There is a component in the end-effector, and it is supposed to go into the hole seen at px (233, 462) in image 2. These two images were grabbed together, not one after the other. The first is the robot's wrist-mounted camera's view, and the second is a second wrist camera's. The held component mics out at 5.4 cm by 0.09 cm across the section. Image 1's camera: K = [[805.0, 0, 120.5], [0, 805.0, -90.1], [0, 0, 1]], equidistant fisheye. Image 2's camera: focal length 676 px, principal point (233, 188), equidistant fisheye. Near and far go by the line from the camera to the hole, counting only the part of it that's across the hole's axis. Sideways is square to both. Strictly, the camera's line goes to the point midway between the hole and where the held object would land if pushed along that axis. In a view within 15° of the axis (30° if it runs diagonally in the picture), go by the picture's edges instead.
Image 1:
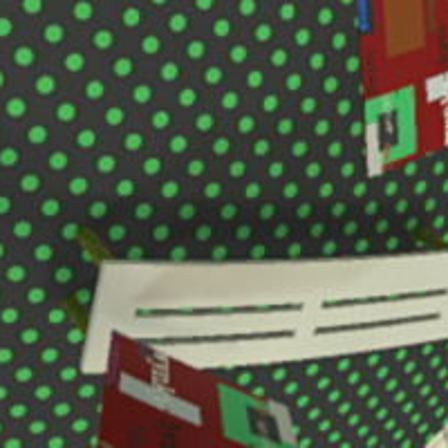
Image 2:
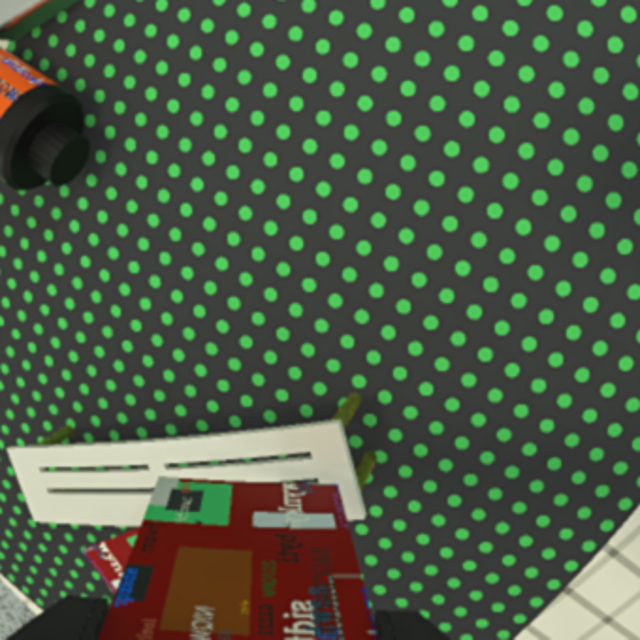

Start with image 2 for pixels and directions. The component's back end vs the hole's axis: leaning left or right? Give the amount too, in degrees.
14° right
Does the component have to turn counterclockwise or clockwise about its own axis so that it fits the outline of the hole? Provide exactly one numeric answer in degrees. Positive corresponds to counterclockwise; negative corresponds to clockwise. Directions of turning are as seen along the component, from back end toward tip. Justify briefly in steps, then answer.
Across its tip, its midline runs from (163, 477) to (333, 484)
Matched to the hole, that would run from (167, 500) to (330, 460)
So it's rolled about 18° clockwise
So: 18
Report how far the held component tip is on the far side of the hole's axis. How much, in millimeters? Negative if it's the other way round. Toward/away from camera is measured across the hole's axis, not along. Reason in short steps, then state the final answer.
Image 2: tip at (248, 482), hole at (233, 462)
Image 1: tip at (201, 371), hole at (217, 339)
Let g be the gap along the axis, d the offset away from image 2's camera, and s the offset to the right in image 2
s ≈ 7.7 mm
In image 2 it looks 1.5 mm out along the axis: 0.61 g + 0.79 d - 0.02 s = 1.5
In image 1 it looks -9.1 mm across the axis (right is positive): 0.98 d + 0.18 s = -9.1
Solving: g = 16.6 mm, d = -10.7 mm
So: -10.7
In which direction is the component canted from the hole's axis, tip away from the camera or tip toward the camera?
Away
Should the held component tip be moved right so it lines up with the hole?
No
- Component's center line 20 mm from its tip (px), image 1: (204, 410)
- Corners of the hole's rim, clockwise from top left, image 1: (130, 338), (297, 330), (295, 336), (128, 346)
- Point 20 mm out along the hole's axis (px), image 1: (250, 373)
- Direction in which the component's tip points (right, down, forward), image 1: [0.05, 0.05, 1.00]
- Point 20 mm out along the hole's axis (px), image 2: (206, 490)
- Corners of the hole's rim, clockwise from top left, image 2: (163, 464), (309, 452), (311, 459), (165, 470)
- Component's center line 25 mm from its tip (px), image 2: (246, 520)
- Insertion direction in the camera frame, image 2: [0.42, -0.10, 0.90]
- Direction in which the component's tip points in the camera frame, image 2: [0.04, 0.01, 1.00]
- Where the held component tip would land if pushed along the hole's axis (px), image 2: (268, 458)
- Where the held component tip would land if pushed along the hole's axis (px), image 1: (176, 342)
